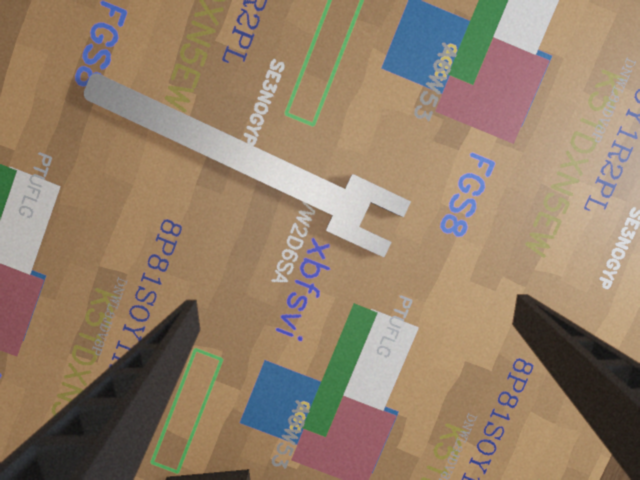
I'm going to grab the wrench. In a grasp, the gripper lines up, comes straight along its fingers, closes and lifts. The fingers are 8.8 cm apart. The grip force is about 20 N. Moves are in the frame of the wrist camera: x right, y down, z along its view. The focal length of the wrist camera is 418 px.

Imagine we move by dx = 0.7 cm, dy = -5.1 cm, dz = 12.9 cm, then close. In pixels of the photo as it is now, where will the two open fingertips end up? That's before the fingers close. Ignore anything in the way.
(275, 189) and (424, 186)

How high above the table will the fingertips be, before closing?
0.5 cm

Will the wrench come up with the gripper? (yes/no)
no
